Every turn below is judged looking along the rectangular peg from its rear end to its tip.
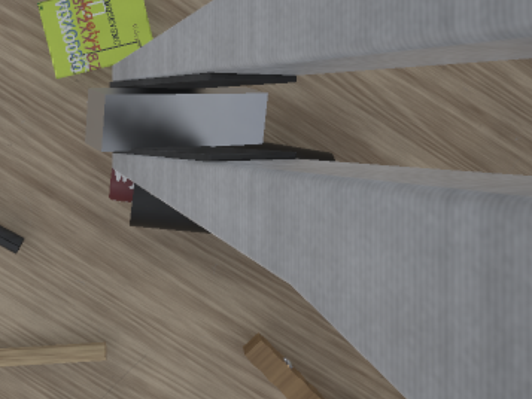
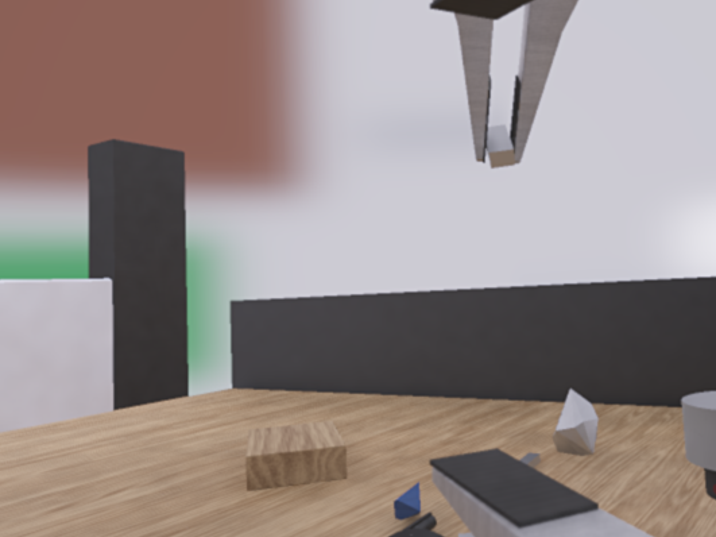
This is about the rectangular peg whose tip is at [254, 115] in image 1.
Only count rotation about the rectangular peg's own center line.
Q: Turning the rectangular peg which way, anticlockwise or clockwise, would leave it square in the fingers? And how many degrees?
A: 11° anticlockwise
